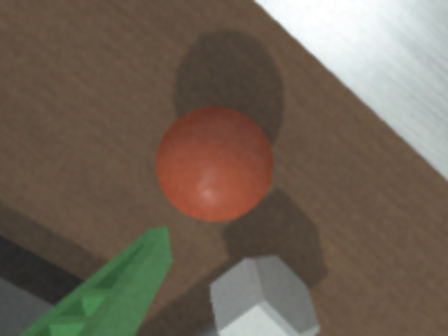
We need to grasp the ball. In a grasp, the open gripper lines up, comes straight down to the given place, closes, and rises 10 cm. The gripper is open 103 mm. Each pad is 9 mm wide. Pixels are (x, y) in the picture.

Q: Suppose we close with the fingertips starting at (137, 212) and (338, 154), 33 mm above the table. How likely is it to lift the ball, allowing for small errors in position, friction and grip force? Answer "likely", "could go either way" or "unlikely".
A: likely
